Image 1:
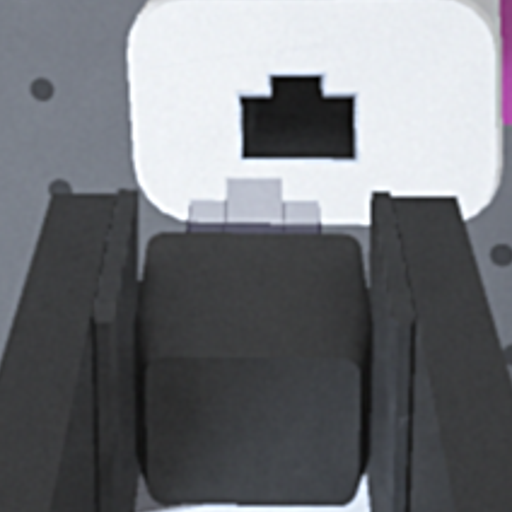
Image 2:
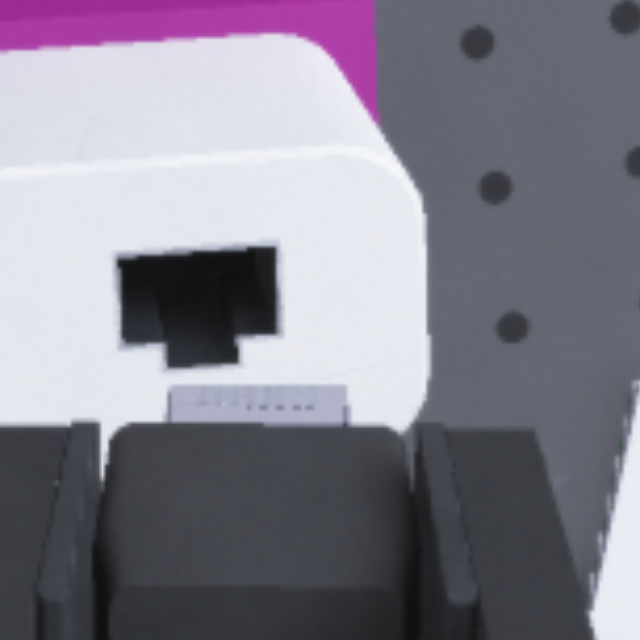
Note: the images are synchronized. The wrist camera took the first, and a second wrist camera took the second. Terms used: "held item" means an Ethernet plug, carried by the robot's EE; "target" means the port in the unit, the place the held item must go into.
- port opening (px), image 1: [297, 127]
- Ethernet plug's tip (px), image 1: [253, 233]
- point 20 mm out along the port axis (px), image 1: [277, 200]
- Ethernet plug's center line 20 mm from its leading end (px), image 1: [253, 335]
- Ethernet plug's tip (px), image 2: [257, 430]
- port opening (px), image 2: [198, 295]
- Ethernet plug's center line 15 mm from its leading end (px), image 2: [256, 526]
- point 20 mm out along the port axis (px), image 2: [225, 390]
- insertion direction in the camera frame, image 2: [-0.10, -0.24, 0.96]
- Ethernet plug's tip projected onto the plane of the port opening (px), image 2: [215, 293]
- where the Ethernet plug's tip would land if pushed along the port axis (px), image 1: [285, 127]
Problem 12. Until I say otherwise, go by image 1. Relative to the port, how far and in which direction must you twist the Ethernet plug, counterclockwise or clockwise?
Twist it 3° counterclockwise.
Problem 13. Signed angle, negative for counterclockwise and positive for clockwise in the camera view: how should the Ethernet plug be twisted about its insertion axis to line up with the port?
-3°
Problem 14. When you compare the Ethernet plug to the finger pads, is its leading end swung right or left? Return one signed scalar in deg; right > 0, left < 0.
0
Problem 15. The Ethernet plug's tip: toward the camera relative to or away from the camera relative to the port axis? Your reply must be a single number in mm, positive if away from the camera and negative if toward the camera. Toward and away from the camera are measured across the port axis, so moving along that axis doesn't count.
0
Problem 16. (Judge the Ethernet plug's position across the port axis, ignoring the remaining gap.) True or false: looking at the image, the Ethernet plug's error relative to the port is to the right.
False
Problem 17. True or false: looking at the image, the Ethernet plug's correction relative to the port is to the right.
True
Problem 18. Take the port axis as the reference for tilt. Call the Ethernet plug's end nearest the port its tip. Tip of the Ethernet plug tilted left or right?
Left
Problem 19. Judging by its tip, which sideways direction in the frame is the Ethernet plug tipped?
Left
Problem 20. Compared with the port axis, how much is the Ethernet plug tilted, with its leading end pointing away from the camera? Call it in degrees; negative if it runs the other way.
2
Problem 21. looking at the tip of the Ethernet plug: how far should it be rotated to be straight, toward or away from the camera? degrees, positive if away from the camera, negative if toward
-2°
